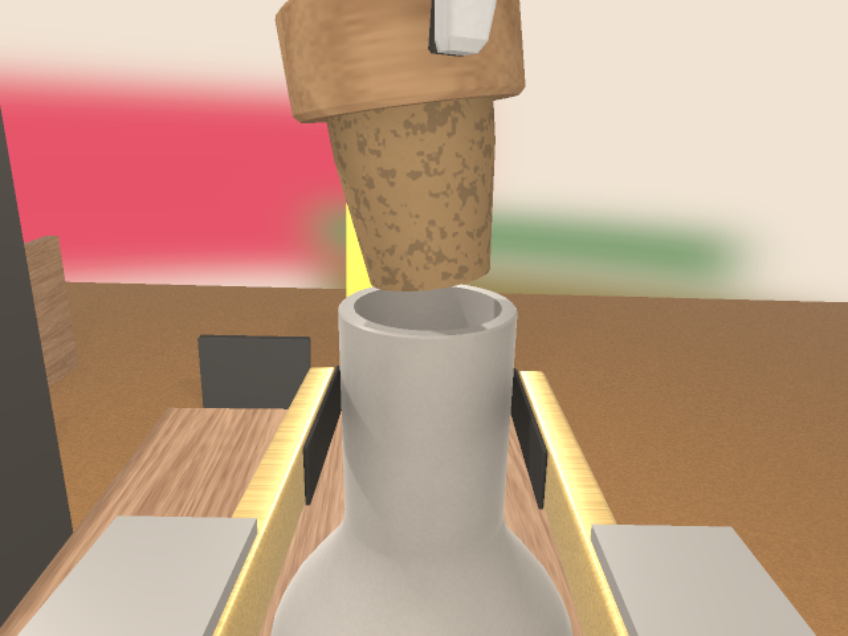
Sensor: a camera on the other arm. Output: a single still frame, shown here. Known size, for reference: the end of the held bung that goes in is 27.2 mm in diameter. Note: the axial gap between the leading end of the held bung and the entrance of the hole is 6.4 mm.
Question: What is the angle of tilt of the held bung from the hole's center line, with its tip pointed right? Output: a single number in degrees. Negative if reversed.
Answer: 7.9

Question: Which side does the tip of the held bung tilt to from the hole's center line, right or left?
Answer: Right

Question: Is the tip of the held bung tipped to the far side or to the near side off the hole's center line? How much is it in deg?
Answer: Near side, 1.4°

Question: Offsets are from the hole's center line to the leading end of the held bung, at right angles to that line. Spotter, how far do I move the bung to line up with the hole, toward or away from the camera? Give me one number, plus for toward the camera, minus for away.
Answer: -2.0 mm

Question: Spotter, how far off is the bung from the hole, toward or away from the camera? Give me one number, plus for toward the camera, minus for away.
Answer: +2.0 mm
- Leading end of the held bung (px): (430, 274)
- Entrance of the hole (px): (427, 305)
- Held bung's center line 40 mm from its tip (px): (400, 32)
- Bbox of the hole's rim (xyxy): [353, 284, 502, 330]
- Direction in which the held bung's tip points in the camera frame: [0.12, 0.95, 0.29]
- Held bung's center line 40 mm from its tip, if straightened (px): (434, 29)
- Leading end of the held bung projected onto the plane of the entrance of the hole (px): (429, 308)
